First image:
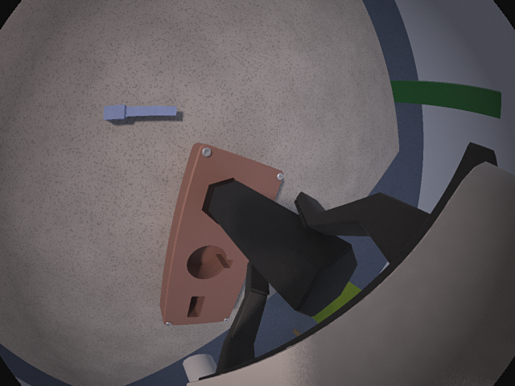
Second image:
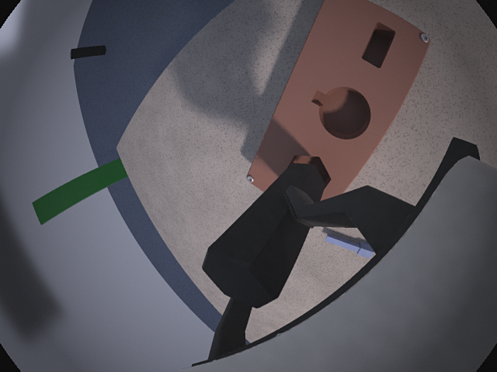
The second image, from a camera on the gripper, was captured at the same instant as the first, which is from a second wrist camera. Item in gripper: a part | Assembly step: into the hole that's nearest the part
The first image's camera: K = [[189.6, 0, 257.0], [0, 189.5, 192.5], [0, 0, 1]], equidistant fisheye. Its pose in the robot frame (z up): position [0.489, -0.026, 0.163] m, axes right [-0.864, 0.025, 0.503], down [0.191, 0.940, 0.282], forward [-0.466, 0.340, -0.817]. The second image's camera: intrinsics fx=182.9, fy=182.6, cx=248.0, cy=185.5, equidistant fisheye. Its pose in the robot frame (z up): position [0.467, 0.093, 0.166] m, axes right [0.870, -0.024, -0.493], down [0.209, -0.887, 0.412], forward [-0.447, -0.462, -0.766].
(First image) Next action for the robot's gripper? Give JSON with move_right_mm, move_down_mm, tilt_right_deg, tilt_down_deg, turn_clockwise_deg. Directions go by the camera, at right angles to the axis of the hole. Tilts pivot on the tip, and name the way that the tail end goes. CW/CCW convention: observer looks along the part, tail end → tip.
{"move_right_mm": -0.7, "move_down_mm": 1.7, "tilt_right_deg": 0, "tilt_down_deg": 0, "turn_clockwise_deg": 0}
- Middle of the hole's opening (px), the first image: (225, 201)
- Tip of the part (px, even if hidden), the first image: (229, 202)
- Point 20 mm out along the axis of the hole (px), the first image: (235, 210)
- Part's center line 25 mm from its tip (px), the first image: (243, 214)
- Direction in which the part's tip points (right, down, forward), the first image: [-0.50, -0.28, 0.82]
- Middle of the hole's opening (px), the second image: (306, 176)
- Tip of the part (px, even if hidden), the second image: (303, 181)
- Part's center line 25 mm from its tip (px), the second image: (295, 195)
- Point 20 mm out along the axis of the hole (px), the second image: (300, 187)
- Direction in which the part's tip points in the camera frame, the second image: [0.49, -0.41, 0.77]
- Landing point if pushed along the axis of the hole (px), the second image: (305, 178)
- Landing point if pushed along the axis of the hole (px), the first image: (226, 199)
